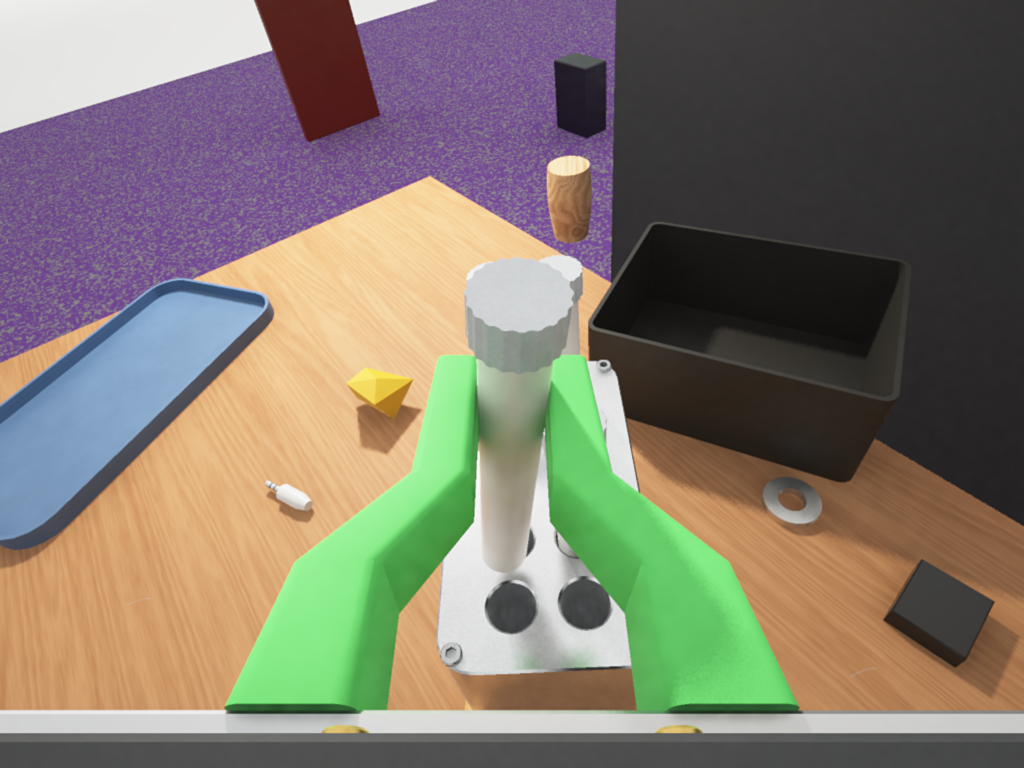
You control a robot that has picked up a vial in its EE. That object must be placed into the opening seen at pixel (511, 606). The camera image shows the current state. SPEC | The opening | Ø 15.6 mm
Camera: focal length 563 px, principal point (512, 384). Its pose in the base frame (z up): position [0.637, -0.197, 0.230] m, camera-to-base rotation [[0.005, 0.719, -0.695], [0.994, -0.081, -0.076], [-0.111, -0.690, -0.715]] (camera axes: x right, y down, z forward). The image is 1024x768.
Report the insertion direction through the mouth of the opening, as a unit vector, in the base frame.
[0.00, 0.00, -1.00]
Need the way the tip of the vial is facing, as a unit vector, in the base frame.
[-0.10, -0.14, -0.98]
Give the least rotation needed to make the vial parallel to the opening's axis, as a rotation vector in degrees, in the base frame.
[8, -6, 0]
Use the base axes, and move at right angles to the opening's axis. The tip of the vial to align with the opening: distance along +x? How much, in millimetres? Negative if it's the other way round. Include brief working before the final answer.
Move right ≈ -1.9 mm, along [-0.24, 0.97, 0.00]
Move farther from the camera ≈ -11.6 mm, along [-0.97, -0.24, 0.00]
x: -1.9 × -0.24 + -11.6 × -0.97 = 11.7 mm
So: 11.7
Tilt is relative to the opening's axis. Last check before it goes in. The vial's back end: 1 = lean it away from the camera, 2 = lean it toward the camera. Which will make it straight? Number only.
1
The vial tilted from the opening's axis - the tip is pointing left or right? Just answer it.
Left
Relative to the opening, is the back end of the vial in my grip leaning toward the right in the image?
Yes
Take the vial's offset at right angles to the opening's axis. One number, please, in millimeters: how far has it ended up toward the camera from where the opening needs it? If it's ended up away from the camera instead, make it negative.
-11.6 mm
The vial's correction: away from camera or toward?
Toward the camera.
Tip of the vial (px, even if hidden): (503, 551)
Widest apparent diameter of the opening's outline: 51 px
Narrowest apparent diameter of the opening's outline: 48 px
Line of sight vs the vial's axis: 22°
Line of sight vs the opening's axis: 23°
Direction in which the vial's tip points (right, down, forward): [-0.03, 0.62, 0.78]
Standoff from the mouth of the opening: 12.9 mm
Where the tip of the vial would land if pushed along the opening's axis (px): (508, 570)
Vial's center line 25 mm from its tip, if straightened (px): (492, 508)
